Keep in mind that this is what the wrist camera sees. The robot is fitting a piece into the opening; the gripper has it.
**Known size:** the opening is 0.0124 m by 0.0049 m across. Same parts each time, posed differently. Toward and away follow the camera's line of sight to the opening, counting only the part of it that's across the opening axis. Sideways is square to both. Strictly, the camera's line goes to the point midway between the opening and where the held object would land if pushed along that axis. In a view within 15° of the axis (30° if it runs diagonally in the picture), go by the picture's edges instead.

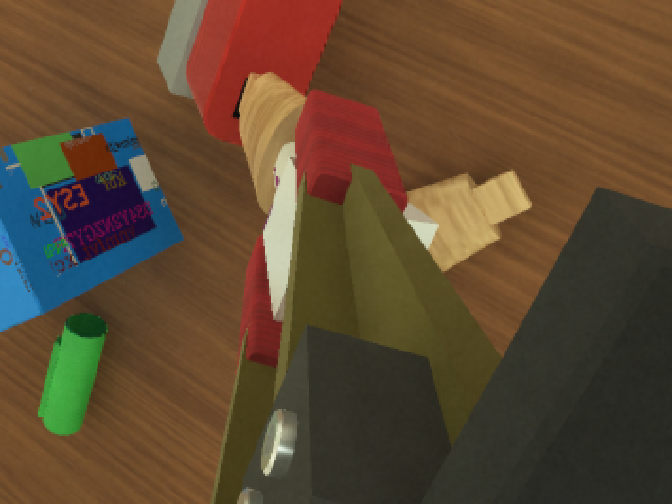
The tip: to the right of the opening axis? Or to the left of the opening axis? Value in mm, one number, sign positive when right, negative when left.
2
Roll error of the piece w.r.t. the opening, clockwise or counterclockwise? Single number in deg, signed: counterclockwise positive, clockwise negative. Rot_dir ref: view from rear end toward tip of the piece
3
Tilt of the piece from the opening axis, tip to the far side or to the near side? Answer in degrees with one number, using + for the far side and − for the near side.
0
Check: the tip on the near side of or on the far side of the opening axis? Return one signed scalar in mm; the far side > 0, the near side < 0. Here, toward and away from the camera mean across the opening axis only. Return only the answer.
-2
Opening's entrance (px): (246, 99)
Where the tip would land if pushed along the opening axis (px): (249, 90)
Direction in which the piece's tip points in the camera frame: [-0.25, -0.47, 0.85]

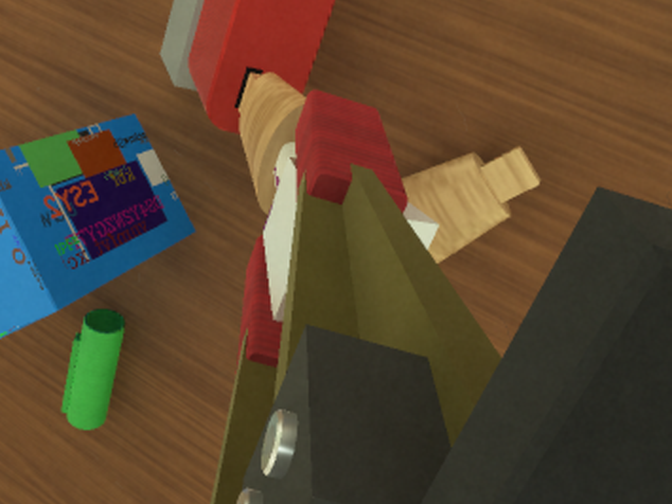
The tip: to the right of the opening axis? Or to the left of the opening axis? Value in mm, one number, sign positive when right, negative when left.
0
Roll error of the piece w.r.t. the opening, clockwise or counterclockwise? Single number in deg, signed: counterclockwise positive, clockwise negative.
0
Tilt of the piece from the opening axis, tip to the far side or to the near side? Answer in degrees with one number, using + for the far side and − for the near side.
0
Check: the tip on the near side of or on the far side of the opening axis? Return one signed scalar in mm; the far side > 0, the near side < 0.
0
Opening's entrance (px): (248, 88)
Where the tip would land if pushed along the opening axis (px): (248, 88)
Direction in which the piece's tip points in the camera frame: [-0.25, -0.47, 0.85]

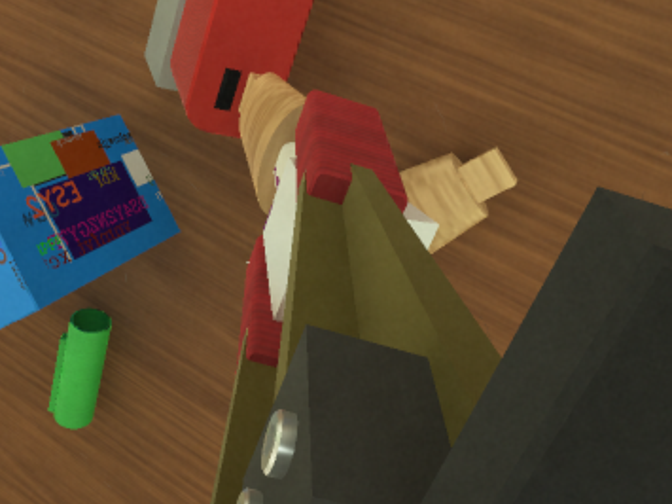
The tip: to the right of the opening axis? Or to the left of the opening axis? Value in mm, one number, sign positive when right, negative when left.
5
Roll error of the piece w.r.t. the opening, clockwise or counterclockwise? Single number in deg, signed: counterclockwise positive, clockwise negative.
0
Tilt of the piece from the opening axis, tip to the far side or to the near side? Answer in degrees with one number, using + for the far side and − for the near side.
0
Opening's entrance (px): (227, 89)
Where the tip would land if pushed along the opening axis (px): (246, 85)
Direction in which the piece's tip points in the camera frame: [-0.25, -0.47, 0.85]

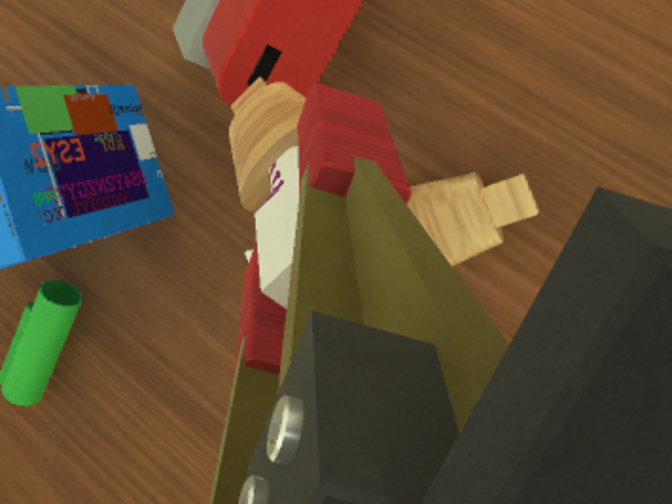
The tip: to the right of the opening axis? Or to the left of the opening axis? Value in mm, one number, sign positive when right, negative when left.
-7
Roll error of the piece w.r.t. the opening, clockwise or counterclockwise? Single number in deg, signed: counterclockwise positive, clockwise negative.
-18
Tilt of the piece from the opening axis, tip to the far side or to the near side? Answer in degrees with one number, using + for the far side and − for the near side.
-1
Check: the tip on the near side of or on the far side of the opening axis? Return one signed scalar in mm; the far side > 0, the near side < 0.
5
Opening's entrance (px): (264, 67)
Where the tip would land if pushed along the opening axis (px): (249, 94)
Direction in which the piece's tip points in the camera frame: [-0.25, -0.47, 0.85]

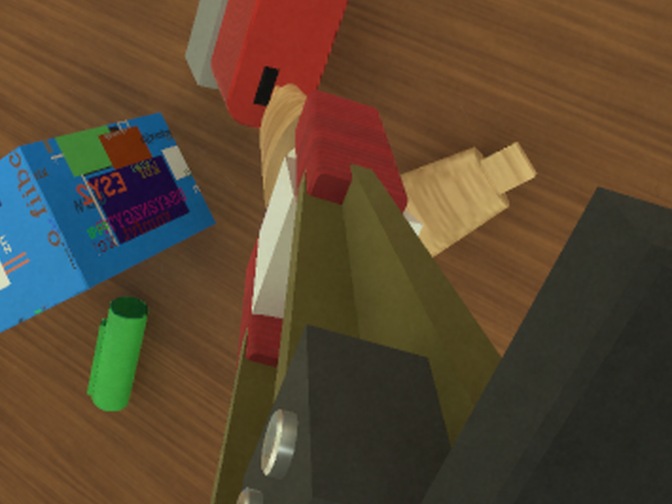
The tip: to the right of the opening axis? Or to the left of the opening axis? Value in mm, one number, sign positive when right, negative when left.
0
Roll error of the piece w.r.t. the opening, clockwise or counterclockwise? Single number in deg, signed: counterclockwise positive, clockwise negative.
0
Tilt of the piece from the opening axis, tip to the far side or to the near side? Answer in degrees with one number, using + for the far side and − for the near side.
5
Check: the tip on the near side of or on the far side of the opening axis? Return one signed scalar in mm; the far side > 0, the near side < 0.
-2
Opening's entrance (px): (266, 86)
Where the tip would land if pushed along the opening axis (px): (262, 82)
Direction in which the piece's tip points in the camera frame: [-0.12, -0.42, 0.90]

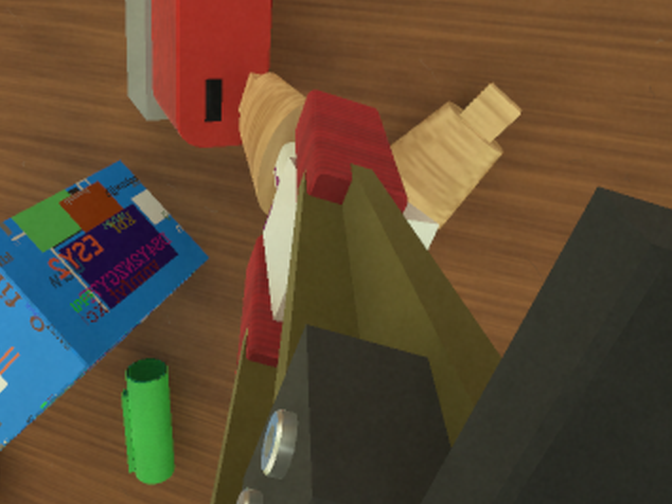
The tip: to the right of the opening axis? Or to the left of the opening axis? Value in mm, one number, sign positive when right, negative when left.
9
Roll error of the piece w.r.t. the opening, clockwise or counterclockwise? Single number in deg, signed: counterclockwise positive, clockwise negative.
-13
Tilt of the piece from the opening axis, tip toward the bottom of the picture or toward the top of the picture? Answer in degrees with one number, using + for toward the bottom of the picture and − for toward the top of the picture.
-6
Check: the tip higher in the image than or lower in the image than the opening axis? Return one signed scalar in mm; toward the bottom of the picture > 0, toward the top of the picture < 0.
-3
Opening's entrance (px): (213, 100)
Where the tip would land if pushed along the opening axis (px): (245, 87)
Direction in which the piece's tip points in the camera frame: [-0.25, -0.47, 0.85]

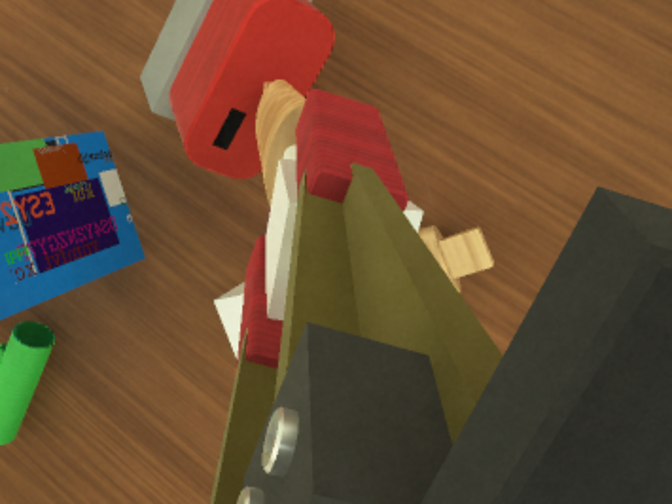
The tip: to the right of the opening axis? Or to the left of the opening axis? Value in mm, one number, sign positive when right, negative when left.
13
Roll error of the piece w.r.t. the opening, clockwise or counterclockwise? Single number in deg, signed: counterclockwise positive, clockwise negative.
19
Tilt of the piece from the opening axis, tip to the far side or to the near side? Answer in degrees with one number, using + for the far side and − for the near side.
5
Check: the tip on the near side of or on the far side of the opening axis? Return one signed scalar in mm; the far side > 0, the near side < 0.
-2
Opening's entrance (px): (229, 129)
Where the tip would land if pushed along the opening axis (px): (267, 100)
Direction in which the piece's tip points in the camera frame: [-0.16, -0.43, 0.89]

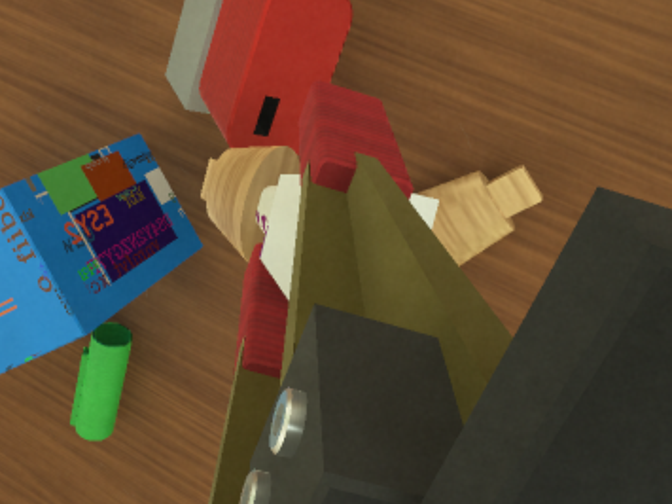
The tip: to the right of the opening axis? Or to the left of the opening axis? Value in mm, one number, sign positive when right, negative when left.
-23
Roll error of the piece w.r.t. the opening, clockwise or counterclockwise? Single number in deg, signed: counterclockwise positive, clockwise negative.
-5
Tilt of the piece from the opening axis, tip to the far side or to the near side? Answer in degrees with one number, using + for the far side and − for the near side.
14
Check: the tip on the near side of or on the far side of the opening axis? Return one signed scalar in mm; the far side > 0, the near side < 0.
4
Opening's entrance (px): (266, 116)
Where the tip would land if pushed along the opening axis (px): (204, 166)
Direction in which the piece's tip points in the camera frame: [-0.42, -0.14, 0.90]
